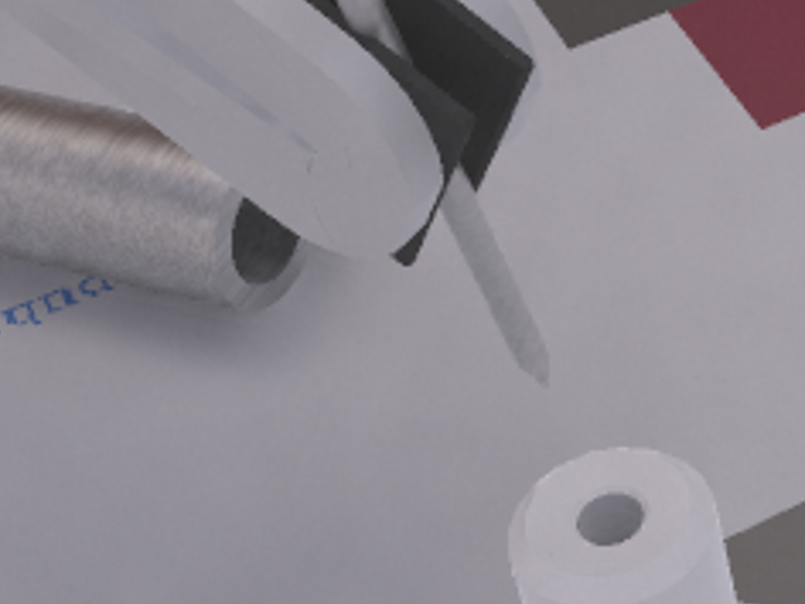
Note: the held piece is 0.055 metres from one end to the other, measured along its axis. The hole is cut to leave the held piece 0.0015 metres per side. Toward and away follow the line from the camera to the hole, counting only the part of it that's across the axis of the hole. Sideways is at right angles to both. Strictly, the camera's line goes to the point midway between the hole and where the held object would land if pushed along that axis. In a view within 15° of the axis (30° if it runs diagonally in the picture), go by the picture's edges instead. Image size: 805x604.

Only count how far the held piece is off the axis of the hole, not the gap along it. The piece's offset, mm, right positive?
-2 mm
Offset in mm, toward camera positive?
-2 mm
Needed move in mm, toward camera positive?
2 mm
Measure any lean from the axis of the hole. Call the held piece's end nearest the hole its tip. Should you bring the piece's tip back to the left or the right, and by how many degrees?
The left, 6.4°
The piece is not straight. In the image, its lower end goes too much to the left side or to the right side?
right
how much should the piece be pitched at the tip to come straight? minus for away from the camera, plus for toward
+6.4°
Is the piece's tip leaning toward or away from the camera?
It's leaning away from the camera.
